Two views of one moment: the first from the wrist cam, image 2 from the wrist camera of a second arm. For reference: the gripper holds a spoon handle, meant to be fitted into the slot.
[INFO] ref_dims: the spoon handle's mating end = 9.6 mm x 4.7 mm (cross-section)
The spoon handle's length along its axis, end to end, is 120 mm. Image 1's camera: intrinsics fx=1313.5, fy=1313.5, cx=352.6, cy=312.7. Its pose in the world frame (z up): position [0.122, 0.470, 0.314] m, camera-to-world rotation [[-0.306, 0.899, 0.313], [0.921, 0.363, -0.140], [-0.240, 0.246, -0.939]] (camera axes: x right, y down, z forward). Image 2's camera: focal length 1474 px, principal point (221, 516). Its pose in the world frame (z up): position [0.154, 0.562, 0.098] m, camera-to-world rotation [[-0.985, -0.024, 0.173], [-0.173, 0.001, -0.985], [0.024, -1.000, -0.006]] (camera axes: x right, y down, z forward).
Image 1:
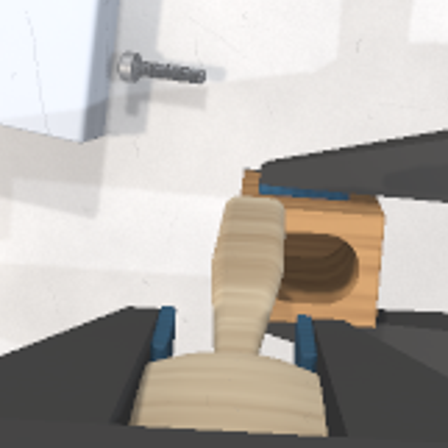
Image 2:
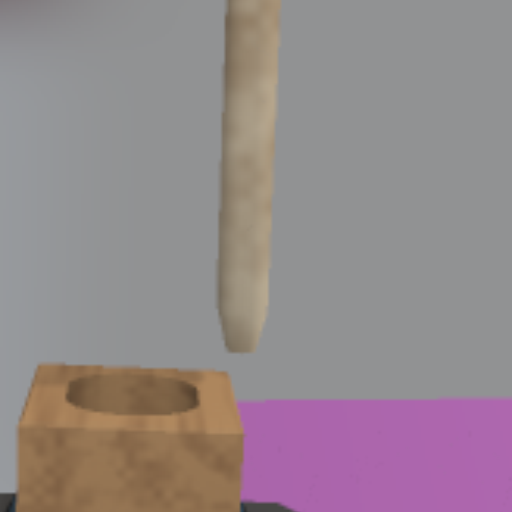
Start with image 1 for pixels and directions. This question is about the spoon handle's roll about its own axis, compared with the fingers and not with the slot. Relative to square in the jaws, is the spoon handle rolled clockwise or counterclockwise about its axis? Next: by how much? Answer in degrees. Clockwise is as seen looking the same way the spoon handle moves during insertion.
0°
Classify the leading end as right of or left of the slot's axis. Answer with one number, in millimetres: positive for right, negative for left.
-9
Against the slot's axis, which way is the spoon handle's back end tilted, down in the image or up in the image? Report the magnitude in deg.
1° down
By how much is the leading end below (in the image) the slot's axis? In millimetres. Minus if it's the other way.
-11
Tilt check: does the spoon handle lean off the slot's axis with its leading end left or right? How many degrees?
1° right
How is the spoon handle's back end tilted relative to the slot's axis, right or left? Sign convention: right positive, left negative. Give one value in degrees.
-1
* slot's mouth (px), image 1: (308, 268)
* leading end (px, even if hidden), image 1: (255, 206)
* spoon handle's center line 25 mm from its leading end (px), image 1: (250, 242)
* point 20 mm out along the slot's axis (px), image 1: (311, 299)
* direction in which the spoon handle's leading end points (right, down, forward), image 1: [-0.04, -0.28, 0.96]
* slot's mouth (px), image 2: (132, 393)
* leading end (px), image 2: (239, 348)
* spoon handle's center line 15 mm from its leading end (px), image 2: (245, 191)
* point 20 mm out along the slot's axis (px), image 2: (140, 171)
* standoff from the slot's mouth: 3 mm
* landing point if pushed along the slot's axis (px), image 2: (238, 376)
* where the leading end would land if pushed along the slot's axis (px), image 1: (255, 203)
